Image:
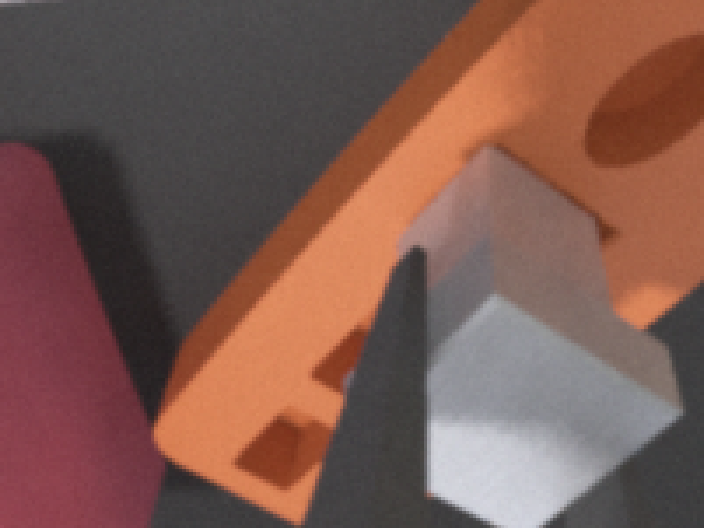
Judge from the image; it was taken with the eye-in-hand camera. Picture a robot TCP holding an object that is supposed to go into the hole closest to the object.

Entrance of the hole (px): [508, 240]
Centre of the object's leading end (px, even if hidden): [496, 225]
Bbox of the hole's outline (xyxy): [401, 148, 617, 321]
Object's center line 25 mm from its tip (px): [502, 311]
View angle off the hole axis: 37°
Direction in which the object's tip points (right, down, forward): [-0.08, -0.64, 0.77]
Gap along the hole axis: 2.2 mm
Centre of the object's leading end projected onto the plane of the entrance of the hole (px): [496, 218]

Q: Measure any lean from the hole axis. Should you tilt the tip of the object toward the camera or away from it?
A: toward

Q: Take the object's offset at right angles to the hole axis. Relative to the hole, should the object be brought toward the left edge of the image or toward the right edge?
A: It should be brought toward the right edge.

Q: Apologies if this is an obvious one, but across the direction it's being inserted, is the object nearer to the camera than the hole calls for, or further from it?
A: nearer

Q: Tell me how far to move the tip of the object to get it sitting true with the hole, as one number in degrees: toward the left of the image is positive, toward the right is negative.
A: -3°

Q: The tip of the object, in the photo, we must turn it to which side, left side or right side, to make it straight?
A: right
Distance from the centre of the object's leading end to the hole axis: 5.6 mm
